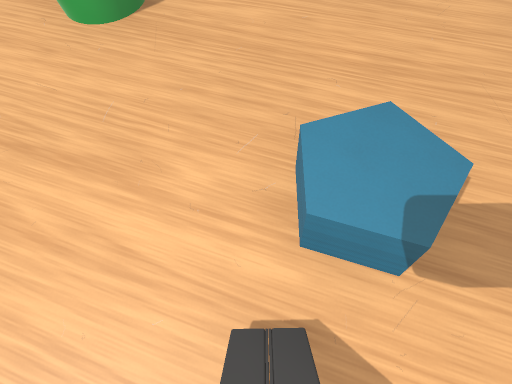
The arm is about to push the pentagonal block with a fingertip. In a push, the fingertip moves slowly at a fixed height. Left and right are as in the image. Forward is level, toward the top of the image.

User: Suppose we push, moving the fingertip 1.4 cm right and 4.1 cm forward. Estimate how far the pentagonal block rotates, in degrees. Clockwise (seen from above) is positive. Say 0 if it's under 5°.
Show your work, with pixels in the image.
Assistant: The push goes from [268, 345] to [304, 218].
In the image, it goes mostly up.
The center of mass is at [368, 186]. Projected to the push's height, it's at [363, 196].
The push's line passes left of the center of mass.
Pushing up, left of the center of mass, turns it clockwise.
Answer: 13
